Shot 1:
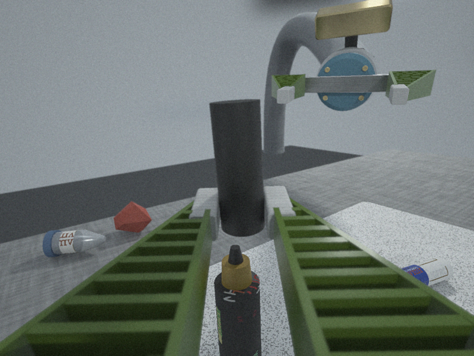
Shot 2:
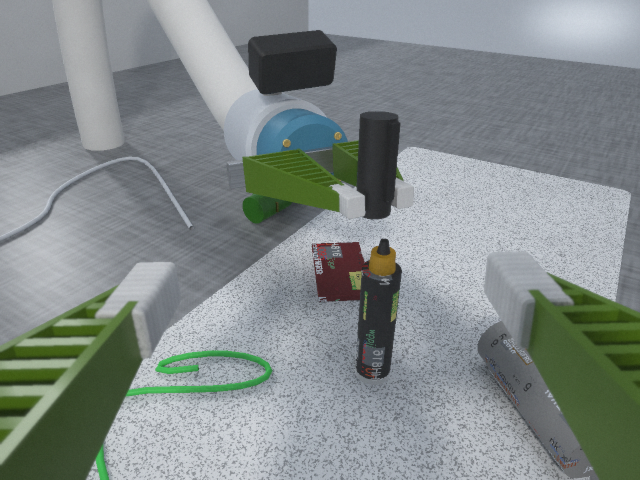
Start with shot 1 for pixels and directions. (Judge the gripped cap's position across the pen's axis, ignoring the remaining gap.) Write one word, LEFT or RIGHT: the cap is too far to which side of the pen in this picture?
RIGHT
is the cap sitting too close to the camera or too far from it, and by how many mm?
too close to the camera, 7.0 mm
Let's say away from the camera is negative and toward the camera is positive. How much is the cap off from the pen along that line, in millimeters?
+7.0 mm
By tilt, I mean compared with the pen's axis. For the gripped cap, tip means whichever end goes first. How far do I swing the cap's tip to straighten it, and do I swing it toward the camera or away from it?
3°, toward the camera
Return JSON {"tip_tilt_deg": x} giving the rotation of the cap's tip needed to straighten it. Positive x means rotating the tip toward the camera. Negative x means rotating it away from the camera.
{"tip_tilt_deg": 3}
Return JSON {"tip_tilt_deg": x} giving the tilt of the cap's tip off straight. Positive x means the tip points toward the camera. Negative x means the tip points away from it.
{"tip_tilt_deg": -3}
